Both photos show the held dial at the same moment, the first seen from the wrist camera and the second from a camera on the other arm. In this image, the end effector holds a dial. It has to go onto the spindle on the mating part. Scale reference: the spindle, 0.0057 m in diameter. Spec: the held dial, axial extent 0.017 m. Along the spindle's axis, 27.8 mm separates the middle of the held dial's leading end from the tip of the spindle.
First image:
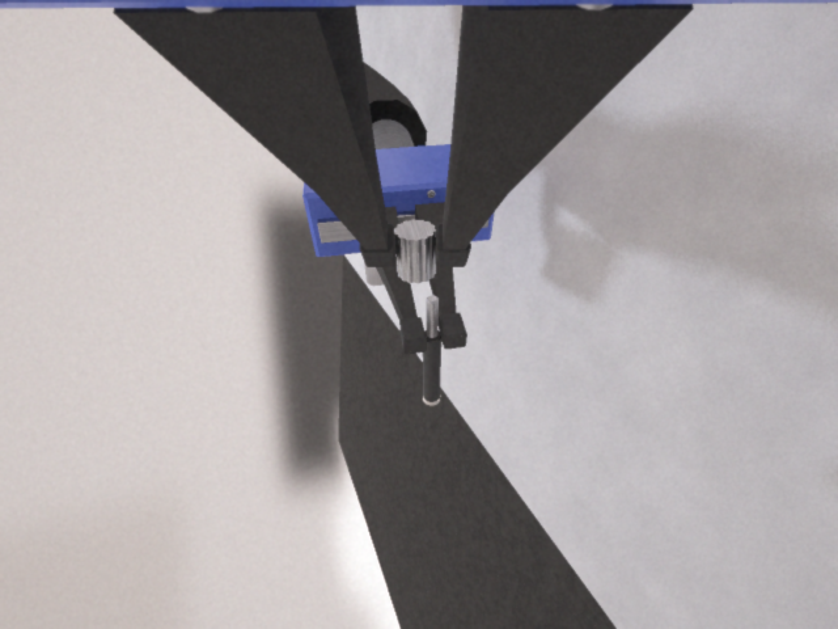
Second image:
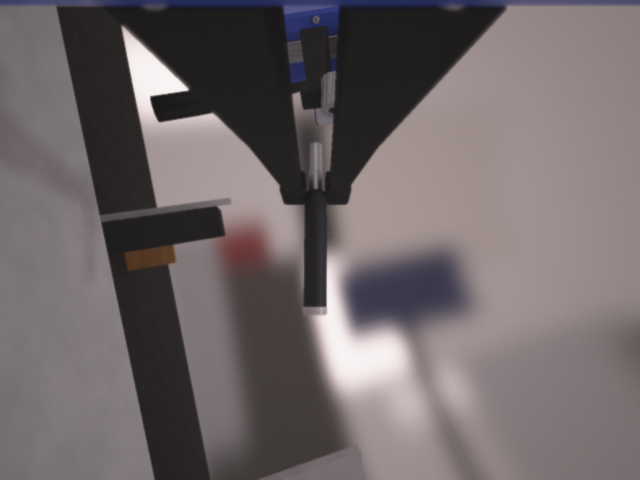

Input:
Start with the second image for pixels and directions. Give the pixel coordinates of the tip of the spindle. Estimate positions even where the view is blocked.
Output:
(315, 144)

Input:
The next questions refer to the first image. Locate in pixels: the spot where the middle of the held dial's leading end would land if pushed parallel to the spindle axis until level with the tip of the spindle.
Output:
(417, 326)

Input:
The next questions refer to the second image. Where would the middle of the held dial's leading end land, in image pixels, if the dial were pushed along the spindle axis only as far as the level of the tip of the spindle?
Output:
(334, 160)

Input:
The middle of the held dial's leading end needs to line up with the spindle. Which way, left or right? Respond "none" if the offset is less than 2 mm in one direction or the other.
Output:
left

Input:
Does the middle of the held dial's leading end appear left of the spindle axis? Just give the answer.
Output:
no

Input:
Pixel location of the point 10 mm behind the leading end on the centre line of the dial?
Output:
(334, 93)

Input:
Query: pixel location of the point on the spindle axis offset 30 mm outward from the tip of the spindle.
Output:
(315, 84)

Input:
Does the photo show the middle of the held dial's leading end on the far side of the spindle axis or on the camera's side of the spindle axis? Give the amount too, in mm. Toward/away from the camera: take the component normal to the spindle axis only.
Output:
17.1 mm to the far side

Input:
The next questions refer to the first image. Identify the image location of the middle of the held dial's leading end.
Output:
(416, 272)

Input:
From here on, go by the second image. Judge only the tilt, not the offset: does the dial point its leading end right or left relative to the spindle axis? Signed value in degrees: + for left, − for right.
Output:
0.7

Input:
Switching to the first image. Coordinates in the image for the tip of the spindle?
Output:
(432, 298)

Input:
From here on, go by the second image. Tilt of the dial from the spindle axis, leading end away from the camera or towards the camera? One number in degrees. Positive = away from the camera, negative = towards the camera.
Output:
1.3

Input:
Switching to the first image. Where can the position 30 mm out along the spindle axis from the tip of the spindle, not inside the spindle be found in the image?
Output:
(433, 240)

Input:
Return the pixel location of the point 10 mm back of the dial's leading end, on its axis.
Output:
(415, 248)

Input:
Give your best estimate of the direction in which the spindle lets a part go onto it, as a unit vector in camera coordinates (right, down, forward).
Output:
[0.01, 0.74, 0.67]

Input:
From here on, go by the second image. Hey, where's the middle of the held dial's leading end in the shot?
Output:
(334, 110)
